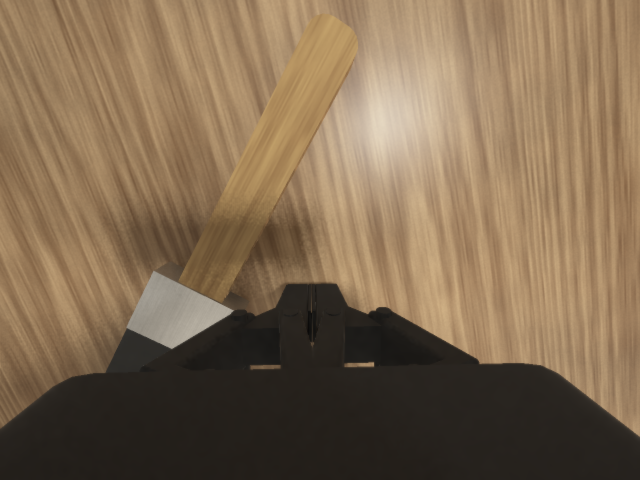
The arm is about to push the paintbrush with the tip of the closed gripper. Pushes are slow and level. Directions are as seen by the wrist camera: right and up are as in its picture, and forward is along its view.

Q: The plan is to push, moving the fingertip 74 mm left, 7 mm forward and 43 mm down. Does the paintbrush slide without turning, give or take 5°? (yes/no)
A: no
